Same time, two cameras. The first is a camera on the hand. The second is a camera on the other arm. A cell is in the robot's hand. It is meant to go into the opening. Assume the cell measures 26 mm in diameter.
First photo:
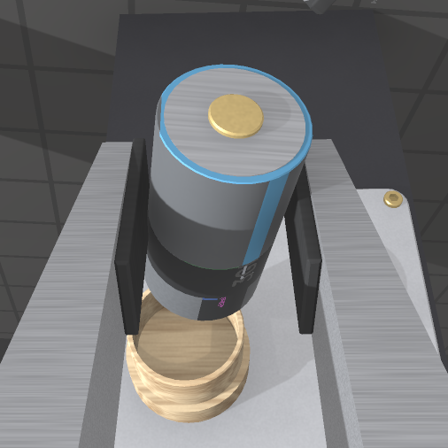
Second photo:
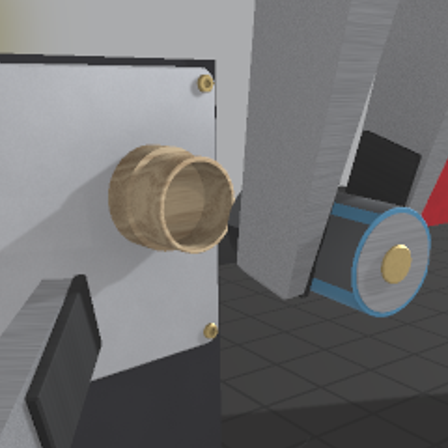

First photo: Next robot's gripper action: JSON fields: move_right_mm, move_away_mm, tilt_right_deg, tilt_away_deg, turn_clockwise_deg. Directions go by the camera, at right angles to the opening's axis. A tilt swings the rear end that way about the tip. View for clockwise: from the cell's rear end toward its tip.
{"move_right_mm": -5.1, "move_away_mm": 1.3, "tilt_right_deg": -8, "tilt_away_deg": -1, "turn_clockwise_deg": 0}
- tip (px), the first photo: (201, 267)
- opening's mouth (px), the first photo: (185, 327)
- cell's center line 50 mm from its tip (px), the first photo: (235, 118)
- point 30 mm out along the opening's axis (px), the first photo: (179, 276)
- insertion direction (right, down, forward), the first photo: [0.03, 0.57, 0.82]
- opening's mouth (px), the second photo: (199, 206)
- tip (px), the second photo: (264, 222)
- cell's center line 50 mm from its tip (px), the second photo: (394, 263)
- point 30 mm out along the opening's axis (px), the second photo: (263, 219)
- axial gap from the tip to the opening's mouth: 36 mm
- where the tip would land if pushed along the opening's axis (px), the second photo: (186, 205)
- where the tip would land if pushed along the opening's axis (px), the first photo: (204, 330)
